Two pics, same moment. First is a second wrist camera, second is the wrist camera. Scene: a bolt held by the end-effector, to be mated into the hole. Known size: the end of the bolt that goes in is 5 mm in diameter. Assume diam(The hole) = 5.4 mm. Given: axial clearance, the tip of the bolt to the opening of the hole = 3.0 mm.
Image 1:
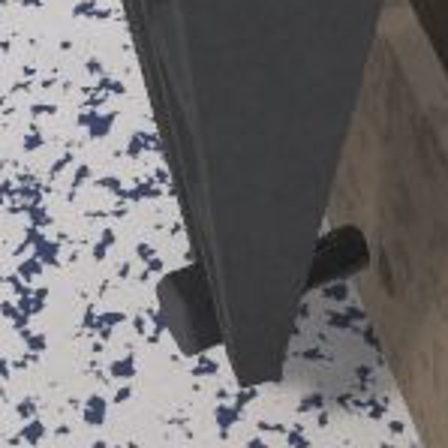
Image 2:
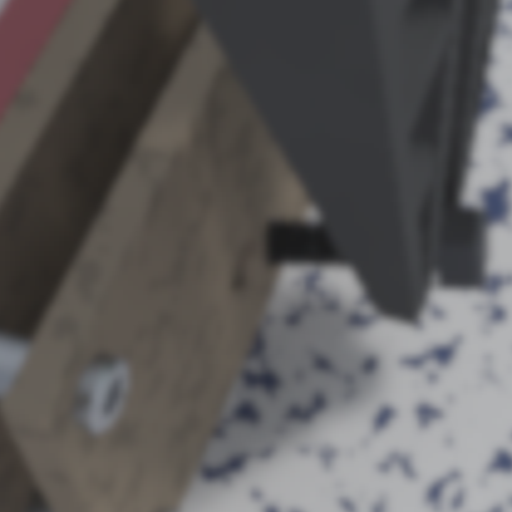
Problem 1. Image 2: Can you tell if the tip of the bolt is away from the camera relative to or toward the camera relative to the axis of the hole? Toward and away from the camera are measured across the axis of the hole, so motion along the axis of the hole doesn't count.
Toward

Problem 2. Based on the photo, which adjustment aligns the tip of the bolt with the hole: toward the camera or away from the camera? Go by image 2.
Away

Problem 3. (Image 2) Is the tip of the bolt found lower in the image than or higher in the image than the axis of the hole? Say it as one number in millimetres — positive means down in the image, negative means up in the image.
-3

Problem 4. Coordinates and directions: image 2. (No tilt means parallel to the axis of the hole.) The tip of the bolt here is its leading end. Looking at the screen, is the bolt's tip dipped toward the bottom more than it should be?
Yes

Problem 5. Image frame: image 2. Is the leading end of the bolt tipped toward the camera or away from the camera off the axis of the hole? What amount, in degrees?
0 degrees

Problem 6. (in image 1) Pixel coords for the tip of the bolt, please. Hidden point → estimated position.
(358,246)

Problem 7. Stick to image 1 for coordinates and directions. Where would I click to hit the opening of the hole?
(383,269)

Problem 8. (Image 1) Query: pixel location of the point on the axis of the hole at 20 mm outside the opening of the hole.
(202,319)

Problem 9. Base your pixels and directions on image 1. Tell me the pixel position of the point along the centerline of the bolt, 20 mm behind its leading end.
(180,315)

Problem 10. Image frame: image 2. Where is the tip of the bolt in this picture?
(269,241)

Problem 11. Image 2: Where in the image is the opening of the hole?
(244,265)

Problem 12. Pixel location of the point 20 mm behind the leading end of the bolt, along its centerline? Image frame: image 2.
(476,249)

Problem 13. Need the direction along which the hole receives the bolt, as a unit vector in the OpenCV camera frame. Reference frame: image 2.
[-0.96, -0.24, 0.12]

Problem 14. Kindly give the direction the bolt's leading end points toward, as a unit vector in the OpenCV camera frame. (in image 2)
[-1.00, -0.03, 0.09]

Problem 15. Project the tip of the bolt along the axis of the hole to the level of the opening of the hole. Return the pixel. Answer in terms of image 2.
(239,234)

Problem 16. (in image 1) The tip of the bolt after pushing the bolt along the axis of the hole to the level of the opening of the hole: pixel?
(386,238)

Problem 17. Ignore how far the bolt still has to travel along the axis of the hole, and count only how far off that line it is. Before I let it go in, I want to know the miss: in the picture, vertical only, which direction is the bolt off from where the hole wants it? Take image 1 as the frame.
Up

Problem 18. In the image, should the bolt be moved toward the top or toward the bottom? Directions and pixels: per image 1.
Bottom

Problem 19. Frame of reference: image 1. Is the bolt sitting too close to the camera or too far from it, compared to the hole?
Too close

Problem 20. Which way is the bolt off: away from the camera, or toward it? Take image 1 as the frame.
toward
